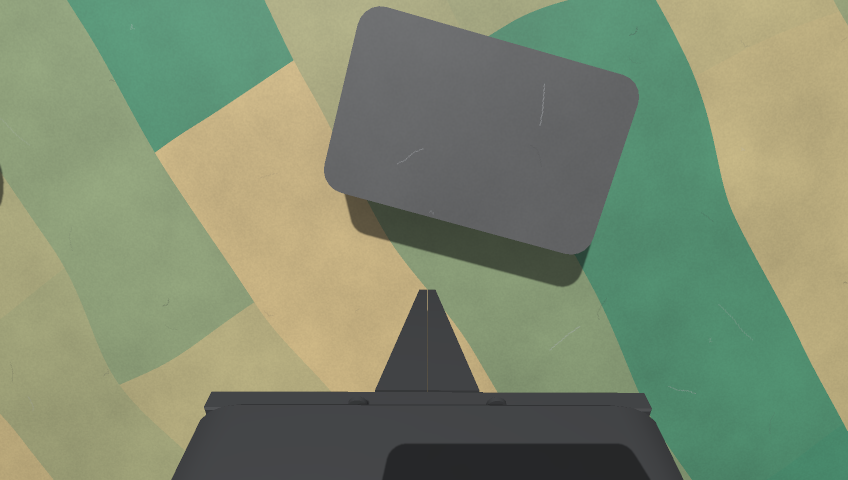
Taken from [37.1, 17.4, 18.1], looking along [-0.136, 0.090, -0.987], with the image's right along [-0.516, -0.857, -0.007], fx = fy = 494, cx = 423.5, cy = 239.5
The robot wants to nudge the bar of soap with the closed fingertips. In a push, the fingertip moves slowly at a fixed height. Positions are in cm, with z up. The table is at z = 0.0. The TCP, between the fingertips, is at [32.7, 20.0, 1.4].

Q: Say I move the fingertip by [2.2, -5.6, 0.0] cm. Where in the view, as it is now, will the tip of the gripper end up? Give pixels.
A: [536, 170]

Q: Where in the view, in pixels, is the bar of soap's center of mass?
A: [475, 136]

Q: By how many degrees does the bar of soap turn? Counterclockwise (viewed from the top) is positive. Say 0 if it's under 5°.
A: 31

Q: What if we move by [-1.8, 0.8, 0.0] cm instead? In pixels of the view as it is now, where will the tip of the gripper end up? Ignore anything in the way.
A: [433, 358]

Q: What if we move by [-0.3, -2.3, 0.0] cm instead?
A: [489, 279]
